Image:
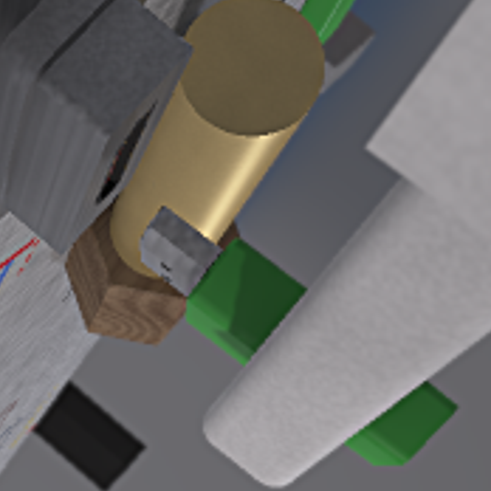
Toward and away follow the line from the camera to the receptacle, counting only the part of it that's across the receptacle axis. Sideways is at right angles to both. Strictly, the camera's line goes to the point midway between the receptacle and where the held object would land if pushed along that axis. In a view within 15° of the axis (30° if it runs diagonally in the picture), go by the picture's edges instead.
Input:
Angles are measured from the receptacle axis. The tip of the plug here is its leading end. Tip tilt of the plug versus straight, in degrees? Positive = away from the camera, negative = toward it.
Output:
+3°
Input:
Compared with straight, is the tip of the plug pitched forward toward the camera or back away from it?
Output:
The tip is pitched back away from the camera.
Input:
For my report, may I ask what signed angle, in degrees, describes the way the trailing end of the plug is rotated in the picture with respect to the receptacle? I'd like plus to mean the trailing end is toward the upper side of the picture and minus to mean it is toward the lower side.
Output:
+3°
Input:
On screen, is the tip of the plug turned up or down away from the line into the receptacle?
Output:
down
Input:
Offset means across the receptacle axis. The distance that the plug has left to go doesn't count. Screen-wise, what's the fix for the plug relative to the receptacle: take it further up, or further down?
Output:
Take it further up on the screen.
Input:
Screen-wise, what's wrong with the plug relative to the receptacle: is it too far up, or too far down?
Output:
It's too far down on the screen.
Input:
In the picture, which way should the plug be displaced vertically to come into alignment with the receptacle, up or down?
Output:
Up
